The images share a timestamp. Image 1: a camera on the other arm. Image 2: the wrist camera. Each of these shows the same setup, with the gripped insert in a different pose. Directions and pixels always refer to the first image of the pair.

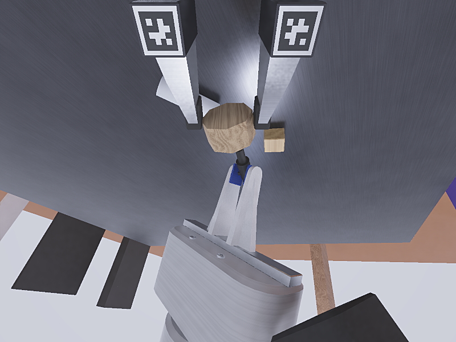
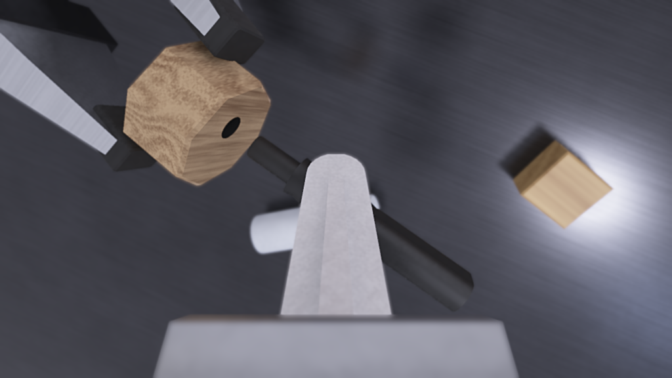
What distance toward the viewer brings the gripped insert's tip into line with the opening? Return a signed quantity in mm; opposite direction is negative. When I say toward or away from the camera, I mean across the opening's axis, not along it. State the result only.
0.0

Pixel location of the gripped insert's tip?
(238, 148)

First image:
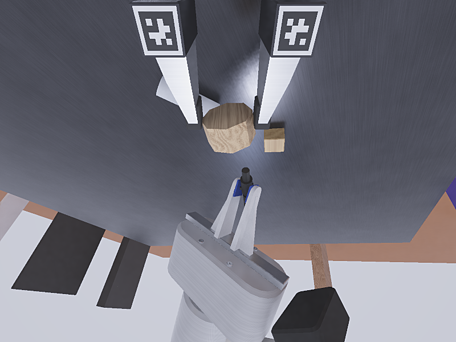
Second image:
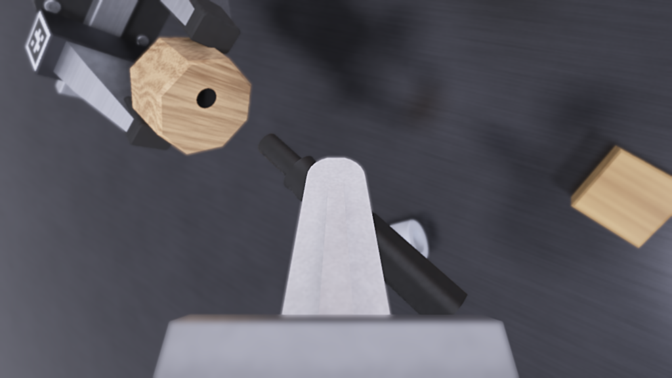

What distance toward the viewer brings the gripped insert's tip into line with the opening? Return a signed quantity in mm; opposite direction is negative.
+0.1

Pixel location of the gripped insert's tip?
(245, 170)

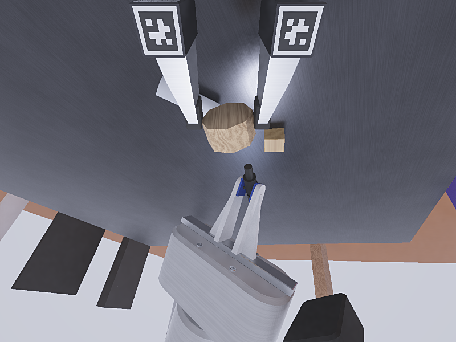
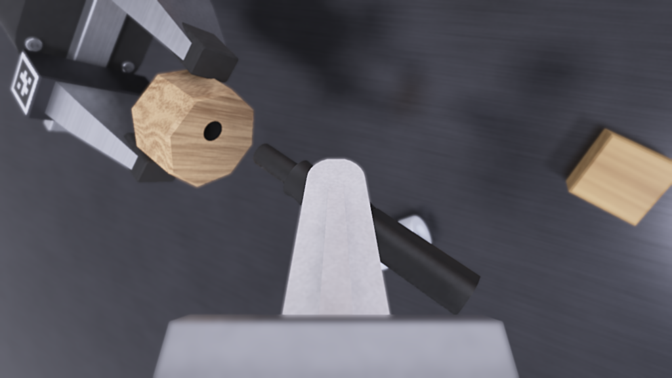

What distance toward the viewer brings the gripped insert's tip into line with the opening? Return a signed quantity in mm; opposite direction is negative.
-3.4

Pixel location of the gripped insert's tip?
(248, 166)
